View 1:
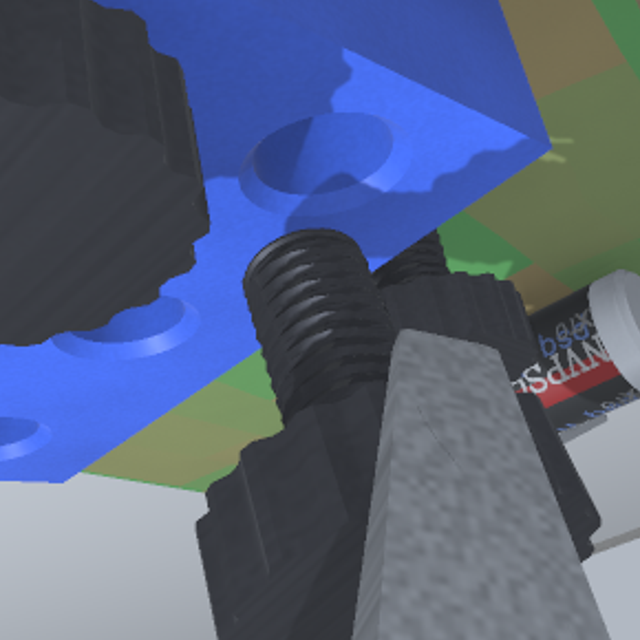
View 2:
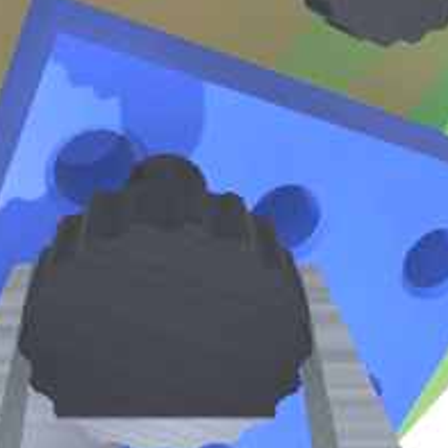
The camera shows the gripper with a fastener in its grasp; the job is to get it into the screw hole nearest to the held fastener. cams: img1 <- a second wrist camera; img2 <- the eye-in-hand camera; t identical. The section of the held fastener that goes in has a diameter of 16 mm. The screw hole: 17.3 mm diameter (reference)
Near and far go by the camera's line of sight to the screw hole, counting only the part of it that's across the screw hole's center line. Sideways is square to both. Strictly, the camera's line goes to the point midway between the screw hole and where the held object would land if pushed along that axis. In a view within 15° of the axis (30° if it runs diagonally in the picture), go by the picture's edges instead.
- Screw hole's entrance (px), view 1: (327, 168)
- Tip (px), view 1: (303, 270)
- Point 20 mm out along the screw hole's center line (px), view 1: (361, 315)
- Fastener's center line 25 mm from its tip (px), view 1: (360, 432)
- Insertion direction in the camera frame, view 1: [-0.22, -0.87, 0.45]
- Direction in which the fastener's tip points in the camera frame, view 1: [-0.30, -0.71, 0.64]
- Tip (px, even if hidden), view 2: (166, 189)
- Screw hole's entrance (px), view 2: (99, 174)
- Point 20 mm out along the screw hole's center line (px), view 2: (120, 225)
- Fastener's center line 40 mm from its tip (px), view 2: (166, 327)
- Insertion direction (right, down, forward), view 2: [-0.26, -0.39, 0.88]
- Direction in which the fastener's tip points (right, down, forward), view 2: [0.00, -0.41, 0.91]
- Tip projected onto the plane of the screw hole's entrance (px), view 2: (156, 171)
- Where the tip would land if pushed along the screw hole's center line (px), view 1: (292, 219)
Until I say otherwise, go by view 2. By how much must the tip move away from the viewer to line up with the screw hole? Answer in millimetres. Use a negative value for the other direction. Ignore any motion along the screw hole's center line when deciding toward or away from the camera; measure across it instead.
-5.1
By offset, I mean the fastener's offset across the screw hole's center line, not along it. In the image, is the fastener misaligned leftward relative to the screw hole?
No
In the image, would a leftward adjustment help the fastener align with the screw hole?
Yes
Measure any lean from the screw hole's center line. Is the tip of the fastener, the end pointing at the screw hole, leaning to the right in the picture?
Yes
